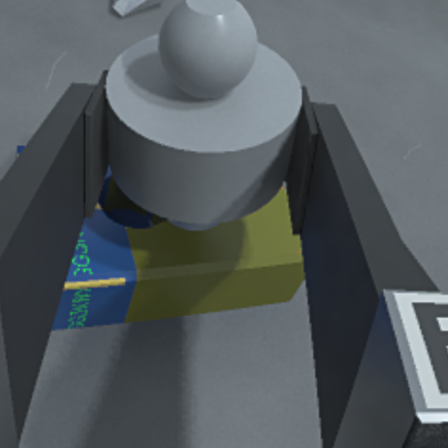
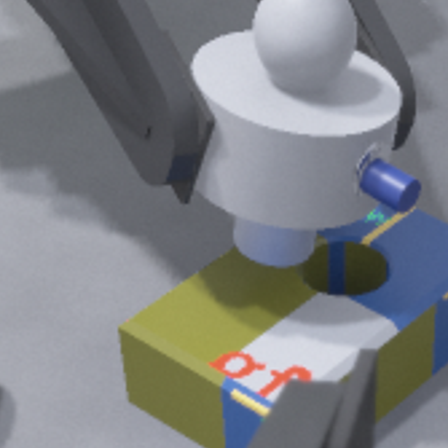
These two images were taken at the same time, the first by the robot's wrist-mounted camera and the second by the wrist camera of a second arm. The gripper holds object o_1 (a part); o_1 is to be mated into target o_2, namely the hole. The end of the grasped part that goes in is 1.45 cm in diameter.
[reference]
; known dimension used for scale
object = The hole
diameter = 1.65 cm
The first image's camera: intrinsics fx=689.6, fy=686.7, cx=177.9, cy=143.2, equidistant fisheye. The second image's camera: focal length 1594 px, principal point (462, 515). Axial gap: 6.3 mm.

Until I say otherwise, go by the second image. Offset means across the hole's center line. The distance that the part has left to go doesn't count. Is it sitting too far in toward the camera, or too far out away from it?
Too far in toward the camera

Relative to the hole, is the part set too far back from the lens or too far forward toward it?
Too far forward toward the lens, 1.9 mm.

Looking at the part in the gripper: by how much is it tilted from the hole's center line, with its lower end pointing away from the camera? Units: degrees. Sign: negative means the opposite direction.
-4

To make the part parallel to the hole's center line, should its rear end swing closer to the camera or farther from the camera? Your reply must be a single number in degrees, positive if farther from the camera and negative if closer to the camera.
-4

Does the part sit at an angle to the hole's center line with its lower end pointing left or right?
Left

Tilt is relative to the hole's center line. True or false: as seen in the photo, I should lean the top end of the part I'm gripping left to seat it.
True

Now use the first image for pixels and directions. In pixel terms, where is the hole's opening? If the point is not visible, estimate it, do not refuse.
(135, 196)

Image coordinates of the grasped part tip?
(194, 205)

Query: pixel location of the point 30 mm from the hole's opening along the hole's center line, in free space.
(162, 95)

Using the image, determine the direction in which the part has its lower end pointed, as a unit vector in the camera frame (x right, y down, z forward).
[-0.04, 0.73, 0.69]

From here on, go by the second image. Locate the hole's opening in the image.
(344, 265)

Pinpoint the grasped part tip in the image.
(273, 244)

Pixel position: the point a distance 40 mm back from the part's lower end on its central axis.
(304, 38)

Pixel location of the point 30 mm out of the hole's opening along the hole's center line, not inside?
(344, 124)

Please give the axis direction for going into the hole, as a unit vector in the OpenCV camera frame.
[-0.05, 0.68, 0.73]

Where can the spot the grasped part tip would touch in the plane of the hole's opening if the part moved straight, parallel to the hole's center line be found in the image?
(274, 272)

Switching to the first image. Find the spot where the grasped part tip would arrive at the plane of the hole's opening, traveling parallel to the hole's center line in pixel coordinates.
(187, 223)
